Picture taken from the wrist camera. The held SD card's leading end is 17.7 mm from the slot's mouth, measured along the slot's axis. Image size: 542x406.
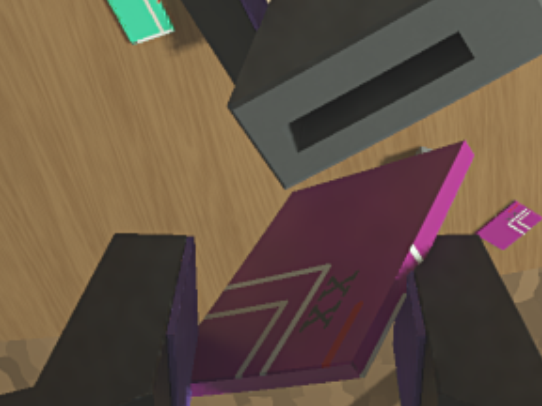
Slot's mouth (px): (376, 94)
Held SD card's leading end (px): (379, 174)
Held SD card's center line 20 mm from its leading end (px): (306, 295)
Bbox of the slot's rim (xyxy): [280, 30, 475, 153]
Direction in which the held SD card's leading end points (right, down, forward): [0.42, -0.43, 0.80]
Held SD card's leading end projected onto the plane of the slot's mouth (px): (382, 108)
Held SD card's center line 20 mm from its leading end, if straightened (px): (372, 273)
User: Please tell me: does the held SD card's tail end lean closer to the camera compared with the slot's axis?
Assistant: No
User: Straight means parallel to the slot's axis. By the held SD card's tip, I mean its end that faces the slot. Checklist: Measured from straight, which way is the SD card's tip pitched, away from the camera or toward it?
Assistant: The tip is pitched 13° toward the camera.
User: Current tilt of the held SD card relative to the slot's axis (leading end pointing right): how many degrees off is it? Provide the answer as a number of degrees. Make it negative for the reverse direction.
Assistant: +18
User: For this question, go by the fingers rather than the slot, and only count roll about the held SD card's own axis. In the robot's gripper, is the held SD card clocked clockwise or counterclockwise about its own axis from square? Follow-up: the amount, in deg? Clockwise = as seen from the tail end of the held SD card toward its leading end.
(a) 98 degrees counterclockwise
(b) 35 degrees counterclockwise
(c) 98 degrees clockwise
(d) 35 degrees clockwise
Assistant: b
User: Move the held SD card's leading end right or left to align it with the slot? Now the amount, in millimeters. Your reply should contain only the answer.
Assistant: 1 mm left
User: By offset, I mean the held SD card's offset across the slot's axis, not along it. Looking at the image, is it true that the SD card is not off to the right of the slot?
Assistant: No
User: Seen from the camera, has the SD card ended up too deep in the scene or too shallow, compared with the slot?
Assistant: Too deep
